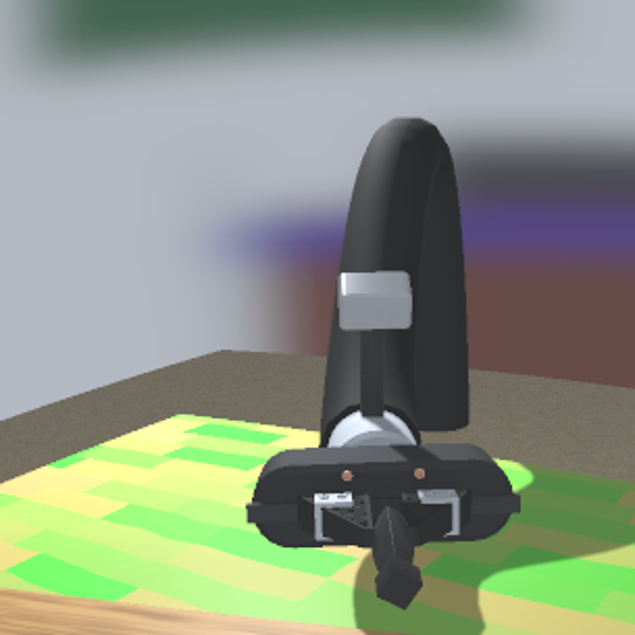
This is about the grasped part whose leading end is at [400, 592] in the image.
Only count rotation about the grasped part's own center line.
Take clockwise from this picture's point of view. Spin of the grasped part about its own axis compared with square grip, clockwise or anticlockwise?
clockwise
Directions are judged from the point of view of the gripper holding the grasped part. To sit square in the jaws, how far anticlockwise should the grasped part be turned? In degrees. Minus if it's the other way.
-32
